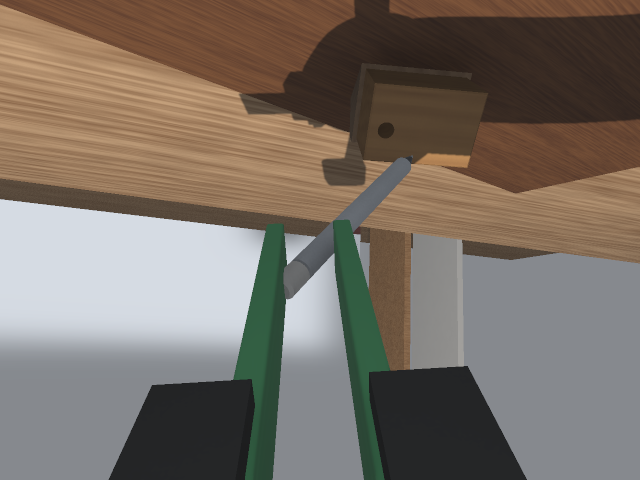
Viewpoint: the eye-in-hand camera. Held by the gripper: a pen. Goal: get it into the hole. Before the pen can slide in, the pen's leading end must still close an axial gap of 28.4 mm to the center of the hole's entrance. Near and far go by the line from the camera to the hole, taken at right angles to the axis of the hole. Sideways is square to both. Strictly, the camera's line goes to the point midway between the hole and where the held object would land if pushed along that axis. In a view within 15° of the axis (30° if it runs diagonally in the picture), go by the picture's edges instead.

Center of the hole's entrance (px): (386, 130)
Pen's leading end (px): (412, 156)
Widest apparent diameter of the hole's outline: 17 px
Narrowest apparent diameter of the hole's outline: 15 px
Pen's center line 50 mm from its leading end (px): (368, 200)
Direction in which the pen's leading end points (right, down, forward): [0.50, -0.49, 0.71]
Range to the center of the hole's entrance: 25.3 cm
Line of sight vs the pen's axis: 30°
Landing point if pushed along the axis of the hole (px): (401, 136)
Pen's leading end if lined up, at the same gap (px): (395, 149)

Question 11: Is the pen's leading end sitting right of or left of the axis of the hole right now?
Right

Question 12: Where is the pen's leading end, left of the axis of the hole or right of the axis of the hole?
Right

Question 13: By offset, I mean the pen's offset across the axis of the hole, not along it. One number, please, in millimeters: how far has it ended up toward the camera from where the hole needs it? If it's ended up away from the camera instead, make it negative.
-8 mm

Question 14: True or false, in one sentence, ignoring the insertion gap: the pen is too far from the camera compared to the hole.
True, it is too far from the camera.

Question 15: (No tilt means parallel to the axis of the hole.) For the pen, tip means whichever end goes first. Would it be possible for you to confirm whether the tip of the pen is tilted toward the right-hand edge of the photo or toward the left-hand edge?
It is tilted toward the right-hand edge.

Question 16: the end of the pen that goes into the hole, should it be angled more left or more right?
left
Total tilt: 32°
